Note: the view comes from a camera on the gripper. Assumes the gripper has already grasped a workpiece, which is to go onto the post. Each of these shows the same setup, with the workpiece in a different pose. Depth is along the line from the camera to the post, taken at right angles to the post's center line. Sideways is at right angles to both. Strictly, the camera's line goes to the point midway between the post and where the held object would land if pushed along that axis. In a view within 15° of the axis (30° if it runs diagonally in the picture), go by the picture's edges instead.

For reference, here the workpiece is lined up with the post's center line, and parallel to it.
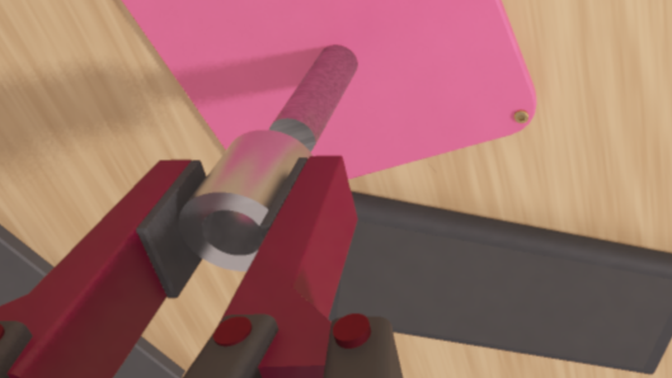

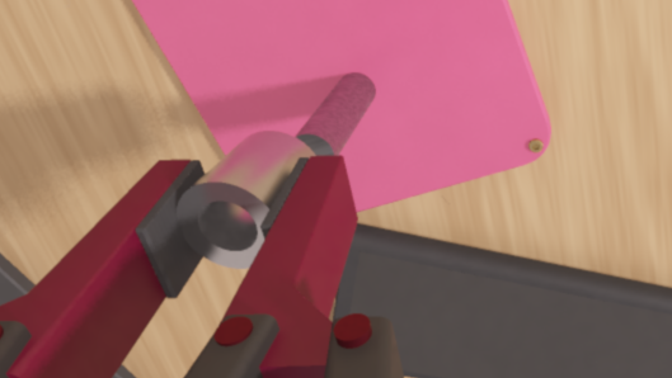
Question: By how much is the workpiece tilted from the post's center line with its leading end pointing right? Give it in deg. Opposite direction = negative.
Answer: 3

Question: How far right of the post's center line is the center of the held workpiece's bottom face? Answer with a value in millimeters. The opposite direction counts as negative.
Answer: -3

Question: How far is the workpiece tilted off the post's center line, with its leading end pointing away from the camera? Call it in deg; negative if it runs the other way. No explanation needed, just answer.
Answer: -3

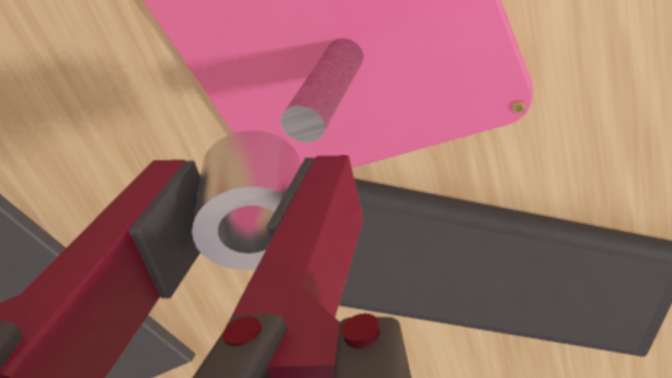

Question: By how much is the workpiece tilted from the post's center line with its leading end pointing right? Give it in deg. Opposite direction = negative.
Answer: -16

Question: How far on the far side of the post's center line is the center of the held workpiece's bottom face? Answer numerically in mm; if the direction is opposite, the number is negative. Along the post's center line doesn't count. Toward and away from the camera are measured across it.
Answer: 0

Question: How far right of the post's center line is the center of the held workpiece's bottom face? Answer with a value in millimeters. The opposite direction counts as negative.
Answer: -4

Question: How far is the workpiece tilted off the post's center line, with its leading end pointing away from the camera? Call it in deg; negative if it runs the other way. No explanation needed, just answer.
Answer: 13

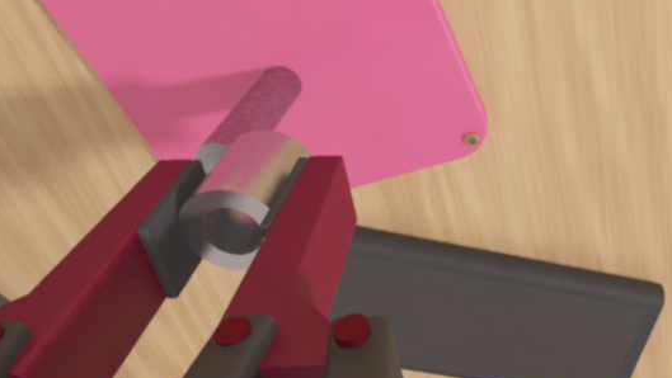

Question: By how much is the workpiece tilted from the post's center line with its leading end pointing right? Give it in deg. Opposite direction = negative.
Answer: 0

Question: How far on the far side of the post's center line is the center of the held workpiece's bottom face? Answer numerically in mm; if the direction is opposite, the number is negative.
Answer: -10

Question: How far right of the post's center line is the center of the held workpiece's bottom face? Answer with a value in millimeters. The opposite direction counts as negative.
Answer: 9

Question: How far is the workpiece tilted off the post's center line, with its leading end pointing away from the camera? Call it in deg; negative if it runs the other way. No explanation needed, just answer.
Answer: 0

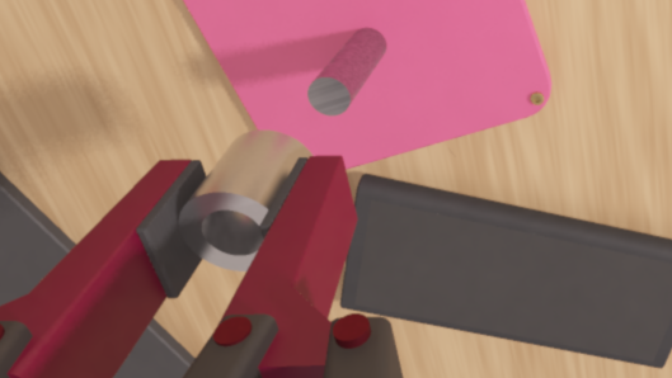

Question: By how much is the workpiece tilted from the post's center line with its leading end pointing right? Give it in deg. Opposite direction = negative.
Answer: -4

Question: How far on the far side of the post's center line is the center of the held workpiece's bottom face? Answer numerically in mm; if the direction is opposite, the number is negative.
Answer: 5

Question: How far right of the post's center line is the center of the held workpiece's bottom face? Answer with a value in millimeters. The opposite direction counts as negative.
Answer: 0

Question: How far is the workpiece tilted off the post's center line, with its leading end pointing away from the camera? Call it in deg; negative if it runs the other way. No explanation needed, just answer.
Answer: -4

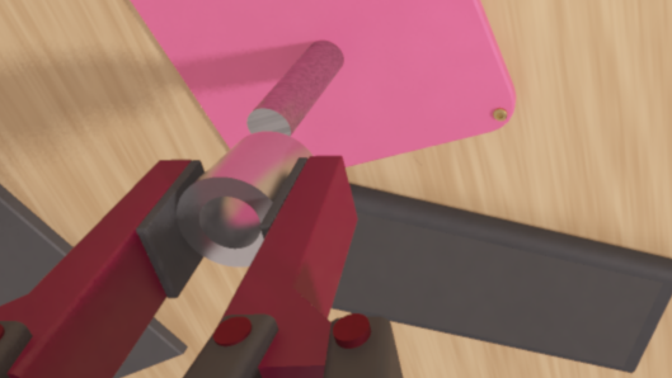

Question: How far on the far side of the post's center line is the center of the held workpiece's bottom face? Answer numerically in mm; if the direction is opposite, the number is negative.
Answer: -7

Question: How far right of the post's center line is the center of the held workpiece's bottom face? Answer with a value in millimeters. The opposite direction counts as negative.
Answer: 7

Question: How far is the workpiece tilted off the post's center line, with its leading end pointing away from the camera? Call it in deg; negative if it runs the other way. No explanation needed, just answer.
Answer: 9

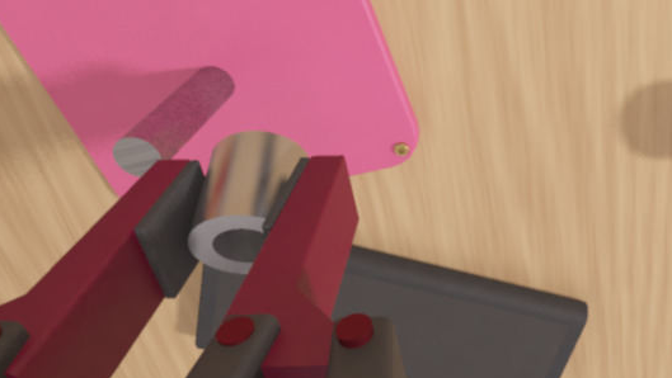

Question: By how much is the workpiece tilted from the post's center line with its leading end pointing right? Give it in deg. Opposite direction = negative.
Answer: -18

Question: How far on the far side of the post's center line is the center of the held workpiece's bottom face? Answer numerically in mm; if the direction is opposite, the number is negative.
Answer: -24

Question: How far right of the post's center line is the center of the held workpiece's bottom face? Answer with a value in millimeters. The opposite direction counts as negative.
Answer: 18

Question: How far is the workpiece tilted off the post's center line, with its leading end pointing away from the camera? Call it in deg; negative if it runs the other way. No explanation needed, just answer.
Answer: -7

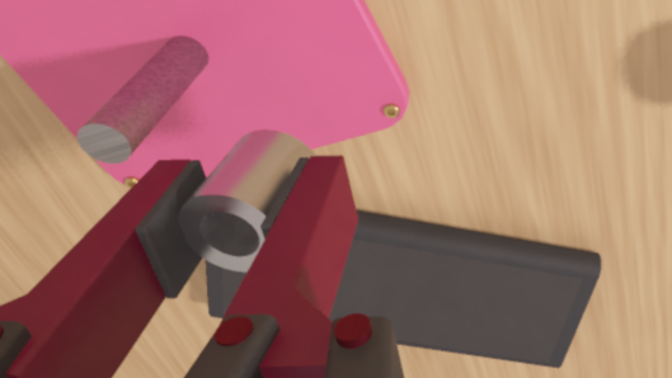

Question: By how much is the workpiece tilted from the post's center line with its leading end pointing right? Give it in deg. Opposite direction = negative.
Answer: 5

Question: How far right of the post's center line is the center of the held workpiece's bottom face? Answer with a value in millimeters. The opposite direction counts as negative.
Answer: 28
